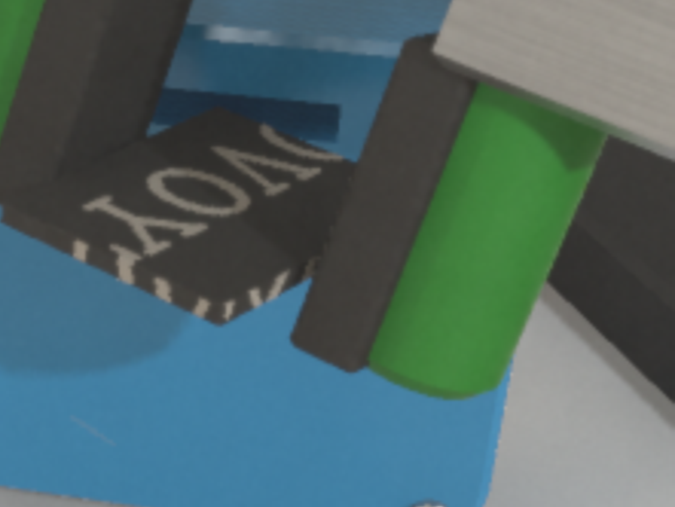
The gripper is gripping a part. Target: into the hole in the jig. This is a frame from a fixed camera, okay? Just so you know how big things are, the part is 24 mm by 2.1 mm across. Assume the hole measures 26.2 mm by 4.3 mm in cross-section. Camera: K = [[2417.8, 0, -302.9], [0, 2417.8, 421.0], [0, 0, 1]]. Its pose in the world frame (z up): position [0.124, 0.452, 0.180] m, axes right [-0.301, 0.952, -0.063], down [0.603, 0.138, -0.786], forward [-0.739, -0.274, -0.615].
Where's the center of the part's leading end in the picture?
(321, 158)
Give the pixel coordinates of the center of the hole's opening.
(201, 110)
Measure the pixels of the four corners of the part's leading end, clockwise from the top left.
(219, 105), (435, 193), (430, 214), (215, 125)
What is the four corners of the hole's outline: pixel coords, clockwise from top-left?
(67, 77), (341, 104), (337, 143), (66, 115)
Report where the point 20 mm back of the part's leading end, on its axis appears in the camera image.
(191, 221)
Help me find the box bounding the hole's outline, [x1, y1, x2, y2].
[66, 77, 341, 143]
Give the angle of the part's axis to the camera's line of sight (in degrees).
38
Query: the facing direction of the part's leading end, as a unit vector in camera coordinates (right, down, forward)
[0.73, -0.35, 0.59]
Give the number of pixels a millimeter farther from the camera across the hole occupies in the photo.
8.9
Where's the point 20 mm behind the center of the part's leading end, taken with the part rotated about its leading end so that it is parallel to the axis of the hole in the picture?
(296, 277)
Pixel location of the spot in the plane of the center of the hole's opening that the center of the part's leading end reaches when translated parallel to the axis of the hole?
(329, 119)
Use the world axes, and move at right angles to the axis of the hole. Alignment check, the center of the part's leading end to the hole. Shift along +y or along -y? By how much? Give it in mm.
12.2 mm -y
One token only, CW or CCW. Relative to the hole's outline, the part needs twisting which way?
CCW
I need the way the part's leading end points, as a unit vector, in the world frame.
[-0.86, 0.48, -0.14]
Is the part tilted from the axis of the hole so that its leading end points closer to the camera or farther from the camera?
farther
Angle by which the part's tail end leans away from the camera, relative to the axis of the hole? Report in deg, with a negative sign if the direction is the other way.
-5
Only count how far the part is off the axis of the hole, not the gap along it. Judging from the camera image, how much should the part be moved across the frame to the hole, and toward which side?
12.0 mm toward the left
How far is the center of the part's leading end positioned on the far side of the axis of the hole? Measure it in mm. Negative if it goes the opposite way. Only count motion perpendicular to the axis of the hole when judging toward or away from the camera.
-2.0
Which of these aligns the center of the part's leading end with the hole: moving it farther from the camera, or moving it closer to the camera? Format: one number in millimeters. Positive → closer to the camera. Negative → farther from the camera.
-2.0
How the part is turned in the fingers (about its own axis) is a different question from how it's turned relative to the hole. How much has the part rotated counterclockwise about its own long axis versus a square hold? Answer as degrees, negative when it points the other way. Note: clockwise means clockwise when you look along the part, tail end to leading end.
+5
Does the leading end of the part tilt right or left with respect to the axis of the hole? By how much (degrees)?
30° right
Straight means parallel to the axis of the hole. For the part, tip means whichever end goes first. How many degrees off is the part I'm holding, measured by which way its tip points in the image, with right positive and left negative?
30°
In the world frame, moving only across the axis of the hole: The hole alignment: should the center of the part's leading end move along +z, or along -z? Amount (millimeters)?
0.4 mm -z
